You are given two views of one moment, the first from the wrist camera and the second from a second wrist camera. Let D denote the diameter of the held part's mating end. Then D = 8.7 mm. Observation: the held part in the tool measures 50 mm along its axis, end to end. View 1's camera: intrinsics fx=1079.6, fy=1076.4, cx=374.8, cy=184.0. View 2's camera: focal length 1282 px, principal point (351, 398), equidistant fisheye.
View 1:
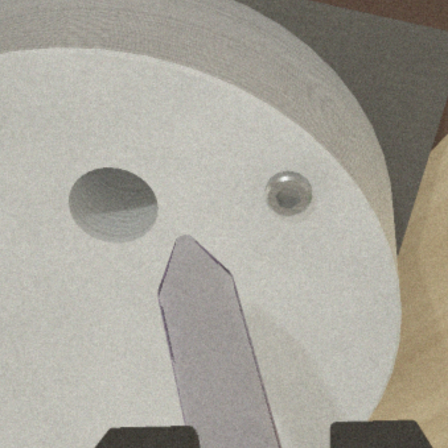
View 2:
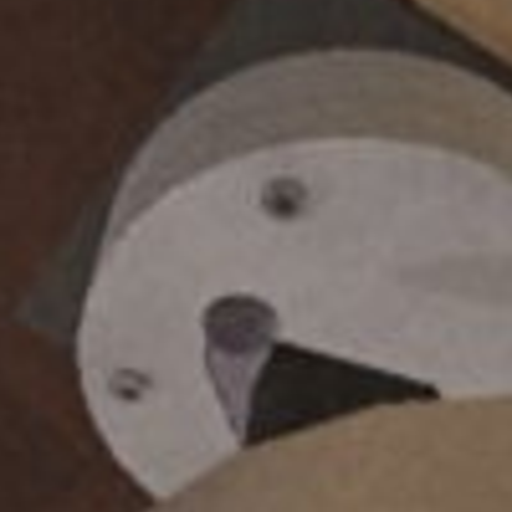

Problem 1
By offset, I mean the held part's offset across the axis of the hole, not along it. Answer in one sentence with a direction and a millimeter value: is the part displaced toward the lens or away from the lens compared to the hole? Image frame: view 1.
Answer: It is displaced 8.8 mm toward the lens.
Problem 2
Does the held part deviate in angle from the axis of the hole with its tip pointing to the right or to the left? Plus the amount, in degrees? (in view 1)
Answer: 19° left
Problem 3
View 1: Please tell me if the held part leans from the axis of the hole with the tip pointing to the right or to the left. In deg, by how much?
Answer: 19° left
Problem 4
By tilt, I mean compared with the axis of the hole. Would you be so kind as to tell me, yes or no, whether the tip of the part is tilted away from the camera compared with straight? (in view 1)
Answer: No
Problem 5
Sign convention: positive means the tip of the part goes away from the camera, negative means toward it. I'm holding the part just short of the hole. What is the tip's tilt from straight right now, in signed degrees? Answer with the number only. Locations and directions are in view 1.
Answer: -7
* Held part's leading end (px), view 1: (184, 241)
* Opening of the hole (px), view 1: (113, 206)
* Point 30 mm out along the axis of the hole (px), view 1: (63, 348)
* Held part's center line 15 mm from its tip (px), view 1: (208, 337)
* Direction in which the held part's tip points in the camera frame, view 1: [-0.29, -0.65, 0.70]
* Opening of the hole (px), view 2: (240, 325)
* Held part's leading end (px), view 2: (224, 327)
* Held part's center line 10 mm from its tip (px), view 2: (241, 363)
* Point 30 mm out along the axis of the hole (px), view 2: (224, 468)
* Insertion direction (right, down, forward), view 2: [0.01, -0.66, 0.75]
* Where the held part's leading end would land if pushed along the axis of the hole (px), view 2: (234, 253)
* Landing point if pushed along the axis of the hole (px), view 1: (200, 171)
